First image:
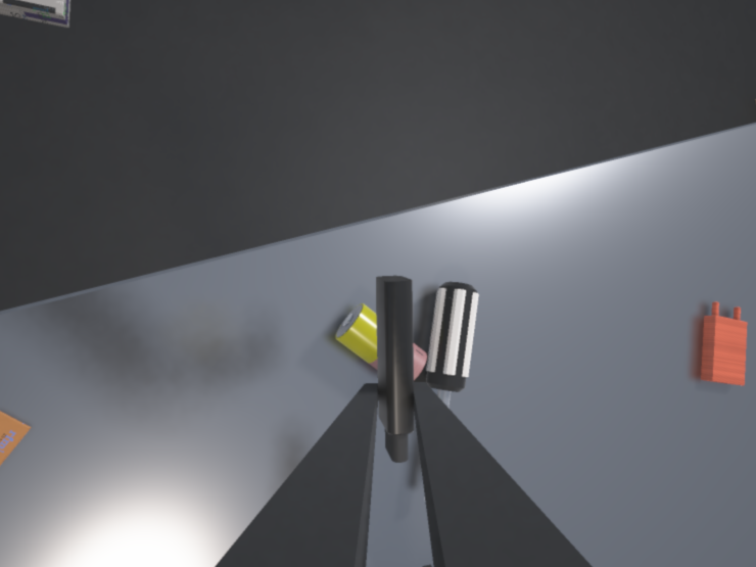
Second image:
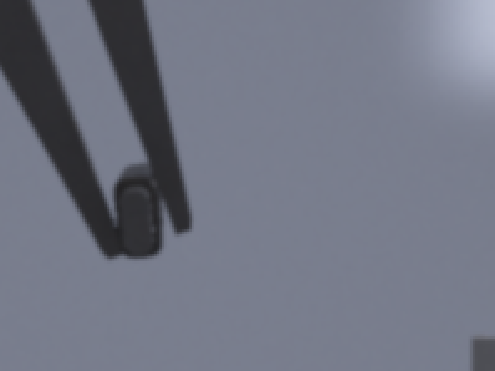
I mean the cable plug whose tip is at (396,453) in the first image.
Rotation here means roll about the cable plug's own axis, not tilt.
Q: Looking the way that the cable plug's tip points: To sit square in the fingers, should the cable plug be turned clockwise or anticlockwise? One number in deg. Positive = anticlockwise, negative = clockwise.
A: -14.2
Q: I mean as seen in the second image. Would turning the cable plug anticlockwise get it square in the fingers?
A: yes
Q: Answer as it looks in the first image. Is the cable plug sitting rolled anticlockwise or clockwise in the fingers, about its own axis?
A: anticlockwise
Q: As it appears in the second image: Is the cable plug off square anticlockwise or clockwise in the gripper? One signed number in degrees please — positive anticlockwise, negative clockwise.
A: -14.2
